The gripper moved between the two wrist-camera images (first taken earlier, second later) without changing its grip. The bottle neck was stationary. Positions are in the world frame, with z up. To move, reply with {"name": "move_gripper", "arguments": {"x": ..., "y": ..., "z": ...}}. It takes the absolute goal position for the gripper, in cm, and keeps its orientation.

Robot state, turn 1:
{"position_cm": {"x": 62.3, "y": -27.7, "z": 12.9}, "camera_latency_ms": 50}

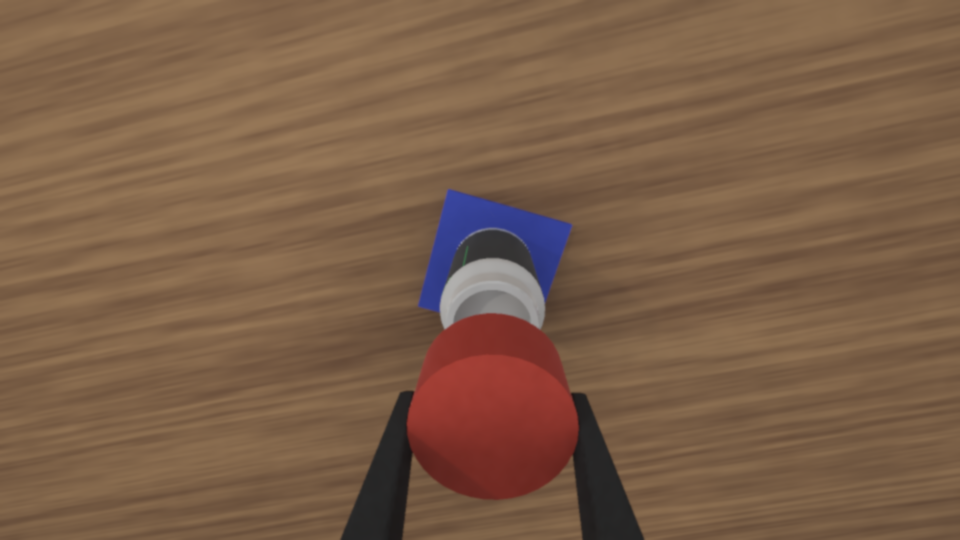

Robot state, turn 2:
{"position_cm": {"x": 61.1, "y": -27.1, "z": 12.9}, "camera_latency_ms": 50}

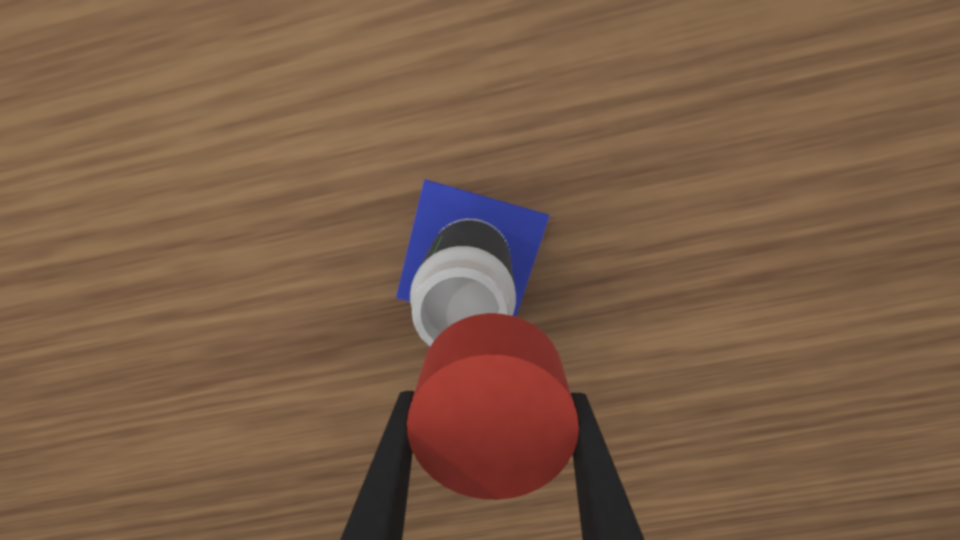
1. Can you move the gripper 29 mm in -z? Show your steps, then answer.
Now at {"x": 61.1, "y": -27.1, "z": 12.9}
Move by {"x": 0.0, "y": 0.0, "z": -2.9}
x: 61.1 + 0.0 = 61.1
y: -27.1 + 0.0 = -27.1
z: 12.9 - 2.9 = 10.0
=> {"name": "move_gripper", "arguments": {"x": 61.1, "y": -27.1, "z": 10.0}}
